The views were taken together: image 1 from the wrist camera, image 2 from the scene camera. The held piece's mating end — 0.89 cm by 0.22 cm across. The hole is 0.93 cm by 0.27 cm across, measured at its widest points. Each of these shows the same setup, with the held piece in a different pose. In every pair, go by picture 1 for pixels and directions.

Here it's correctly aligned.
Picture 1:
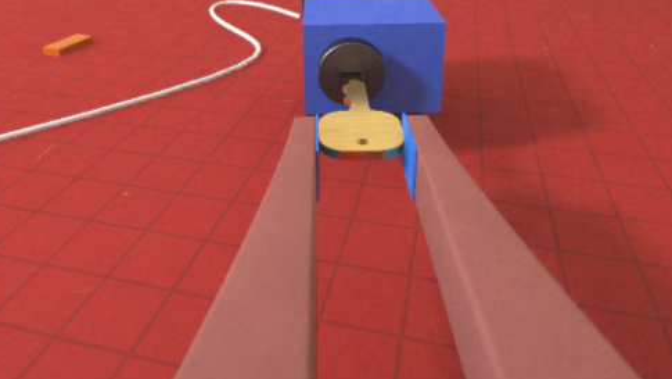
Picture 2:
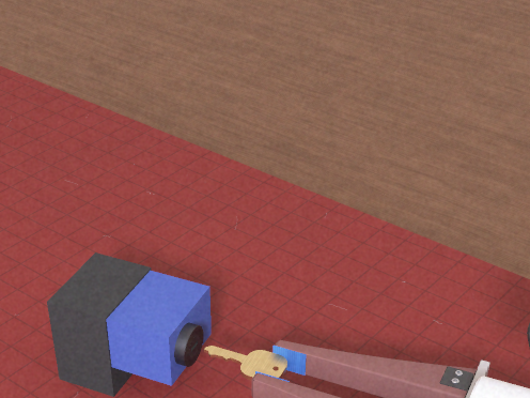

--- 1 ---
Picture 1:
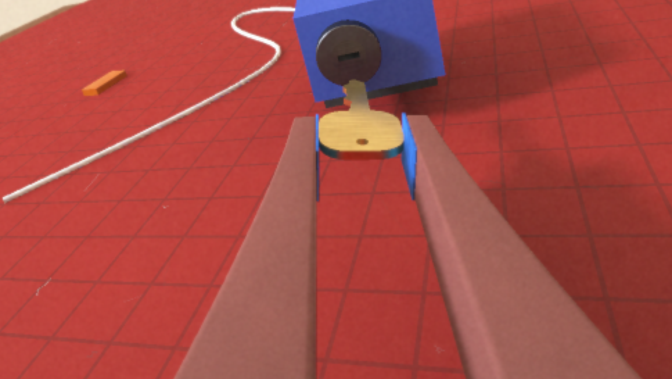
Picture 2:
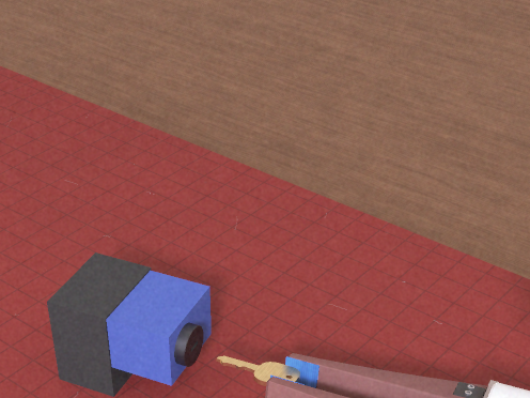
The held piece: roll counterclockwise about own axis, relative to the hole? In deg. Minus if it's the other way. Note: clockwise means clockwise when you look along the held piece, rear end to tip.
-12.5

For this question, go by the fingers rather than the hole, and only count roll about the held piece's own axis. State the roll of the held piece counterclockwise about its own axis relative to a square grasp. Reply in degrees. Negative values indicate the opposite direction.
0.0
